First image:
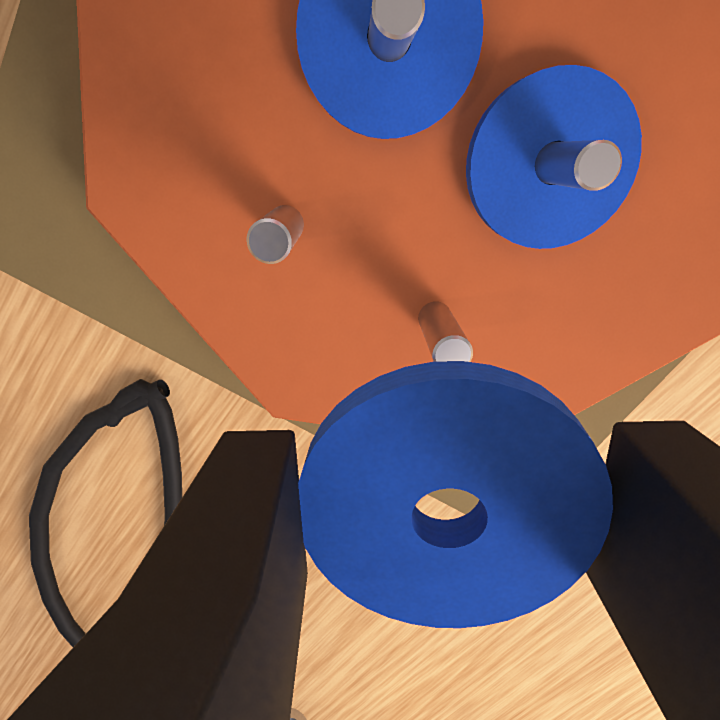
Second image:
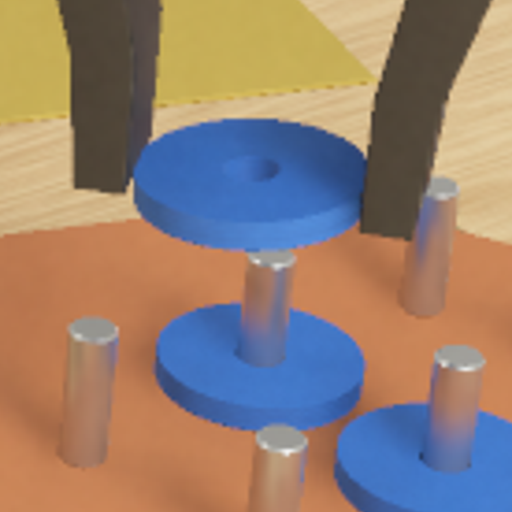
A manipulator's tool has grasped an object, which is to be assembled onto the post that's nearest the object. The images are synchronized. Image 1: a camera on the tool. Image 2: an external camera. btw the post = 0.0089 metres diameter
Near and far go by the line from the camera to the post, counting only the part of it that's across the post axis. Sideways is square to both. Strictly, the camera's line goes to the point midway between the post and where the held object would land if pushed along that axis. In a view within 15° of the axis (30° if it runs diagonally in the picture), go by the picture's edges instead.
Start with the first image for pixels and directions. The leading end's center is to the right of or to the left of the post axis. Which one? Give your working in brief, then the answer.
Leading end at (445, 491), post at (453, 355)
Gap along the axis ≈ 44.3 mm
Pushed straight on, it lands at (410, 360)
Its miss has a component of 42.2 px left
Scale that way ≈ 4.62 px/mm
Offset = 42.2 / 4.62 = 9.1 mm
Final answer: left
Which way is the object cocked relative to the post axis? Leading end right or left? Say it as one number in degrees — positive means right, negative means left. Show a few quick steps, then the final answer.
Leading end at (445, 491)
10 mm back along its center line: (453, 547)
If it were straight, that would be at (460, 548)
The difference has a component of 6.8 px left
At about 8.67 px/mm, that's 6.8 / 8.67 = 0.8 mm
Its tail end leans asin(0.8 / 10) = 5° that way, so its leading end points right
Final answer: 5
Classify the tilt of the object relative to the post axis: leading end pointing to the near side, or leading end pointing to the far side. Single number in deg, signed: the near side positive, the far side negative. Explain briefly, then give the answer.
If it were straight, the object would be seen about 40° from end-on
It's seen about 39° from end-on
Its tail end leans 40 - 39 = 1° to the near side, so its leading end points to the far side
Final answer: -1
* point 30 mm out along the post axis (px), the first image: (488, 427)
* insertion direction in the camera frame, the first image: [-0.01, -0.40, 0.92]
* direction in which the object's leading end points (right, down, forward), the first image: [0.07, -0.39, 0.92]
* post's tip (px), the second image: (281, 436)
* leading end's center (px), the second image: (251, 198)
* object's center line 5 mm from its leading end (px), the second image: (251, 170)
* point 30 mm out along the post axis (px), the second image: (300, 281)
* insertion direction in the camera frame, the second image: [-0.05, 0.88, 0.48]
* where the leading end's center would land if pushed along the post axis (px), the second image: (226, 429)
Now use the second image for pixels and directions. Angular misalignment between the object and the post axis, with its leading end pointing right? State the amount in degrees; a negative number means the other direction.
5
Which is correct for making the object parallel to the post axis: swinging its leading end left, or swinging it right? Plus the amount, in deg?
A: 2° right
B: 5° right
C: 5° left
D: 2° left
C
